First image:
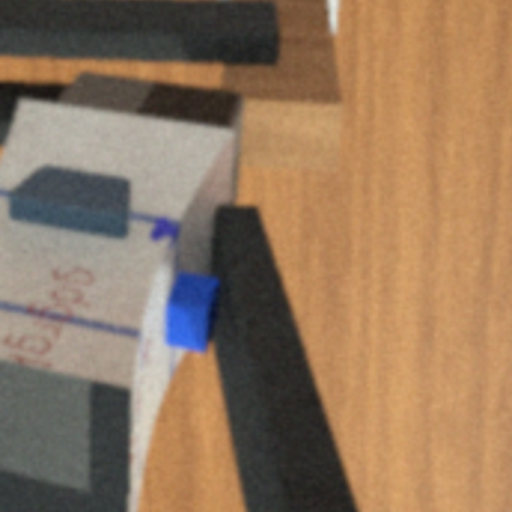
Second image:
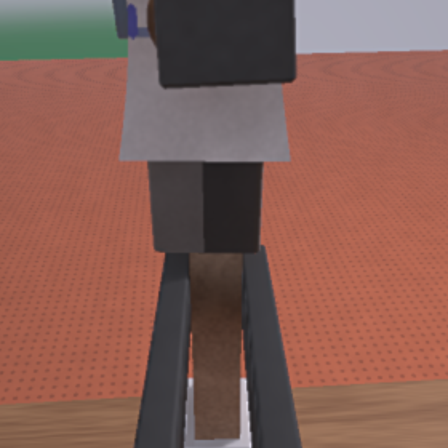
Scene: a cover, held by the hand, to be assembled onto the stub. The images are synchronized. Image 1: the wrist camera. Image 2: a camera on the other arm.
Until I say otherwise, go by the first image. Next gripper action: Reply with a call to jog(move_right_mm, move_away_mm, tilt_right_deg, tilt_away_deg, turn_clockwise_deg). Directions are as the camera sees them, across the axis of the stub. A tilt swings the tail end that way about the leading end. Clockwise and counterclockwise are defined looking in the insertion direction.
jog(12.8, 0.0, 8, -1, -1)

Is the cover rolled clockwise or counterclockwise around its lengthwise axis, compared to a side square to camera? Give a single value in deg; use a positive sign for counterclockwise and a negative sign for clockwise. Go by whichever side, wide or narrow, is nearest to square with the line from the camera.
23.0
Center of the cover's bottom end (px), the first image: x=157, y=135
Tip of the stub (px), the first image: x=278, y=135
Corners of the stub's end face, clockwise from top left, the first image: x=219, y=98, x=342, y=104, x=337, y=172, x=217, y=164
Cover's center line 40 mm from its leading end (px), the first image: x=24, y=383
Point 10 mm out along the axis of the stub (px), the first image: x=278, y=181
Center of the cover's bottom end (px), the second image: x=208, y=211
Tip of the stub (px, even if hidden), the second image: x=215, y=194
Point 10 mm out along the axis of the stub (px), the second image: x=214, y=135
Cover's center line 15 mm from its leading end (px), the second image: x=207, y=111
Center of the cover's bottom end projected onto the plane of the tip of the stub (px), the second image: x=208, y=234
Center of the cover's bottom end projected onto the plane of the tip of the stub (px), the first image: x=160, y=120

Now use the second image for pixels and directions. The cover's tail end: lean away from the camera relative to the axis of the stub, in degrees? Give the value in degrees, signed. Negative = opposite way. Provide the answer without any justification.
-7.8
